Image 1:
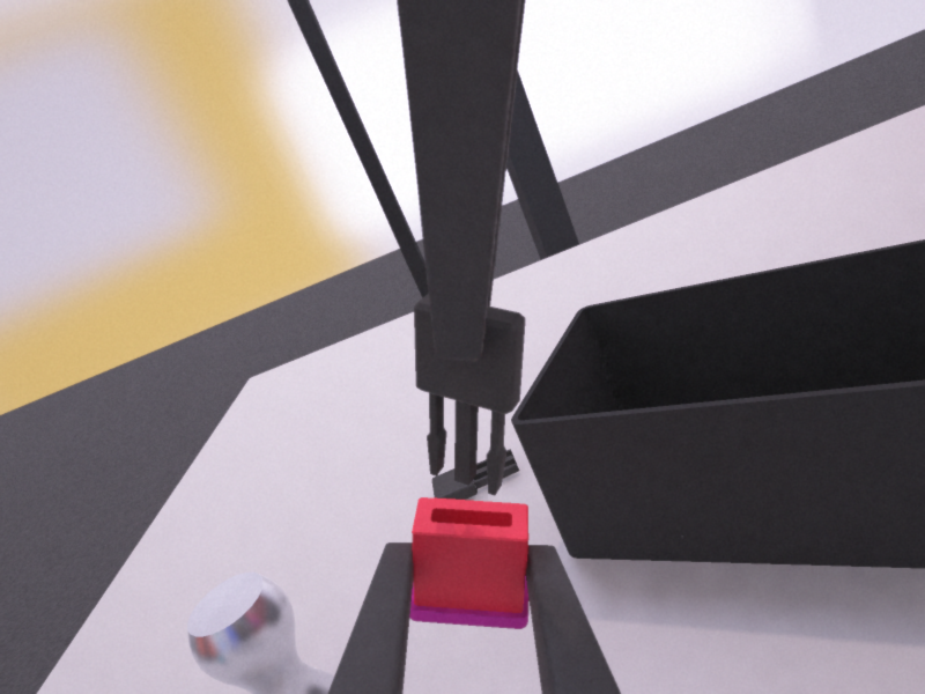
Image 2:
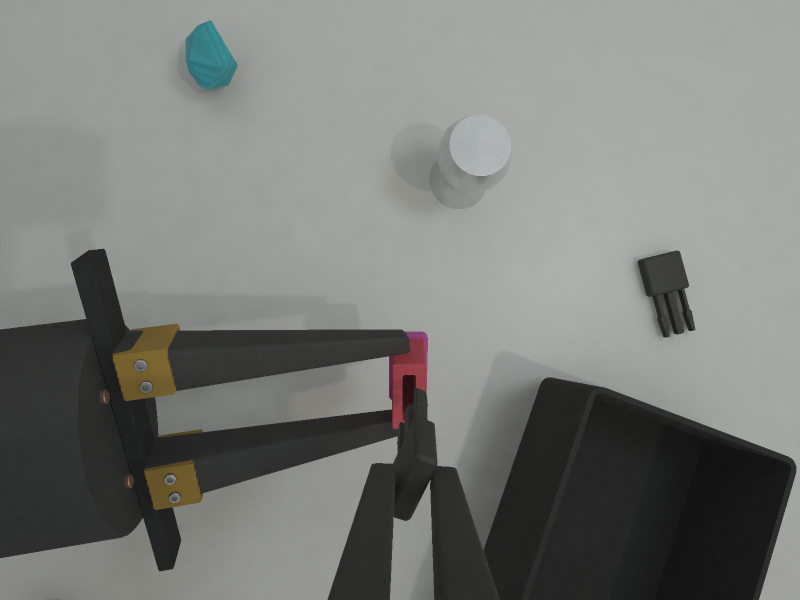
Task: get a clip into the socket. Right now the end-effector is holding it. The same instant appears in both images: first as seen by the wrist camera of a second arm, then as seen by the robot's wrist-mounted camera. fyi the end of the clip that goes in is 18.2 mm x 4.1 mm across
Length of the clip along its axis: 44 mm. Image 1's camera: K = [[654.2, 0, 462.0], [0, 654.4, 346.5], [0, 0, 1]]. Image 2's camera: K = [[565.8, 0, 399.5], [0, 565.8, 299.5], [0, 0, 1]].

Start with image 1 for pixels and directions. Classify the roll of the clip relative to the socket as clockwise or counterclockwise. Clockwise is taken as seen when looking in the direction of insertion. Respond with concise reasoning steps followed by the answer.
Across its tip, its midline runs from [433, 468] to [498, 490]
Matched to the socket, that would run from [429, 477] to [501, 481]
So it's rolled about 21° clockwise
So: Clockwise
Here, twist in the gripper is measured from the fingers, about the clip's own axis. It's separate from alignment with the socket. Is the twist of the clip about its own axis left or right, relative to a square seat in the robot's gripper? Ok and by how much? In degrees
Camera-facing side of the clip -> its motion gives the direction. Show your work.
Across its tip, its midline runs from [433, 468] to [498, 490]
Square in the fingers, that would run from [429, 476] to [501, 482]
So it's rolled about 19° left
So: 19 degrees left
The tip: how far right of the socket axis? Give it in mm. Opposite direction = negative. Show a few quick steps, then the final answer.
Tip at [465, 479], socket at [471, 517]
Gap along the axis ≈ 10.5 mm
Pushed straight in, it lands at [464, 514]
Its miss has a component of 6.8 px left
Scale that way ≈ 4.26 px/mm
Offset = 6.8 / 4.26 = 1.6 mm
So: -1.6
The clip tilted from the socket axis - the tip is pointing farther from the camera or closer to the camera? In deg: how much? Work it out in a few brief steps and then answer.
If it were straight, the clip would be seen about 50° from end-on
It's seen about 49° from end-on
Its tail end leans 50 - 49 = 1° closer to the camera, so its tip points farther from the camera
So: 1 degree farther
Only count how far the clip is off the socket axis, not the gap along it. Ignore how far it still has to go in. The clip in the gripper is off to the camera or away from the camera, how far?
Away from the camera, 1.0 mm.
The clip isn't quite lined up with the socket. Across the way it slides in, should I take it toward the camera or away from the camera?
toward
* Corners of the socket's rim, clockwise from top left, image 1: [432, 507], [512, 512], [512, 527], [430, 522]
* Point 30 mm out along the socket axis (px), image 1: [474, 410]
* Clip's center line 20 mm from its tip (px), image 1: [466, 407]
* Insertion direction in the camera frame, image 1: [-0.01, 0.88, 0.47]
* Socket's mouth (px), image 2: [409, 398]
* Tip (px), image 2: [412, 408]
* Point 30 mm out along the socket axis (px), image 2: [410, 445]
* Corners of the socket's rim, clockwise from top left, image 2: [402, 374], [416, 374], [415, 420], [402, 420]
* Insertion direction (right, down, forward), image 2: [0.00, -0.33, 0.94]
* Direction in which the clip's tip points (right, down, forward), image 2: [0.02, -0.33, 0.94]
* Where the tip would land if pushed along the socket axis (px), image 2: [411, 394]
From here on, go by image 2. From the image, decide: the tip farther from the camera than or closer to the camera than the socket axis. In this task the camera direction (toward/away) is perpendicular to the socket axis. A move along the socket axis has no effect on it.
Closer
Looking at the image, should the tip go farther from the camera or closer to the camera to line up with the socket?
Farther
